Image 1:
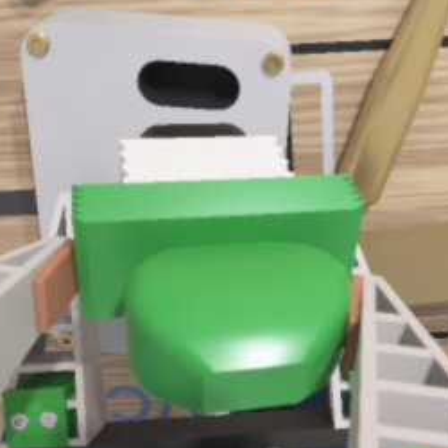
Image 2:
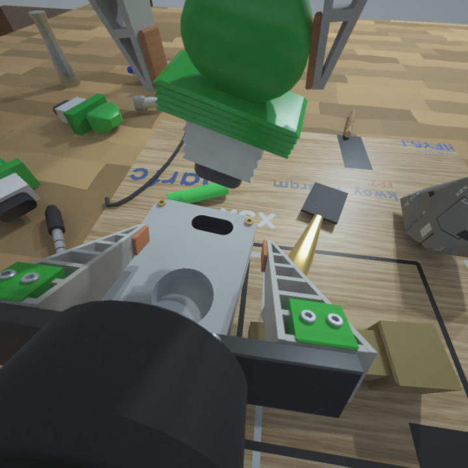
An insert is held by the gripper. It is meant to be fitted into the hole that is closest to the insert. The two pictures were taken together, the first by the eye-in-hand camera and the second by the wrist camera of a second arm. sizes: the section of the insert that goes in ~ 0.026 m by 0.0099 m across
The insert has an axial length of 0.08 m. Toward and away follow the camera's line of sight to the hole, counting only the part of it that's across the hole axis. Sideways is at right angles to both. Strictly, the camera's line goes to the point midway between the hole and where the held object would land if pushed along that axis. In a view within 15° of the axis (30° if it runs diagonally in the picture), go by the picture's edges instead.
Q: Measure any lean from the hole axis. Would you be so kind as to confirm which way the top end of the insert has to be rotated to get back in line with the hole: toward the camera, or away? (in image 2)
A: Away
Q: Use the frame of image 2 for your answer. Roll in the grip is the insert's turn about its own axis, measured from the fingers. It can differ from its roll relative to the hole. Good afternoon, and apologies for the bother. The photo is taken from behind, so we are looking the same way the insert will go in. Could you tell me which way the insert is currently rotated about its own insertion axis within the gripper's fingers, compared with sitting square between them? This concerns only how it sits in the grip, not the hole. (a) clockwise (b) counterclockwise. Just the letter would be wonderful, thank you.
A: a
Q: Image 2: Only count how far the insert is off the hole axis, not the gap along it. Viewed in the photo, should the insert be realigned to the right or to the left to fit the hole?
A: Left
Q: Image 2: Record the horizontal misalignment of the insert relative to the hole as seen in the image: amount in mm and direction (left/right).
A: 5.4 mm right
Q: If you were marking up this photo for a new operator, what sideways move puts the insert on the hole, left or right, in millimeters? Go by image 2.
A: Left, 5.4 mm
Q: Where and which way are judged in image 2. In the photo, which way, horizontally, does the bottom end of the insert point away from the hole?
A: Left
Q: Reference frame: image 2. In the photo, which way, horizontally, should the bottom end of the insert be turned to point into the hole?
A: Right
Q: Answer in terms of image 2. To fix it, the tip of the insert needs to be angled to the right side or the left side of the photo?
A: It needs to be angled to the right side.
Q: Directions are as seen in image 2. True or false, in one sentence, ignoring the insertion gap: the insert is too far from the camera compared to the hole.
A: False, it is not too far from the camera.
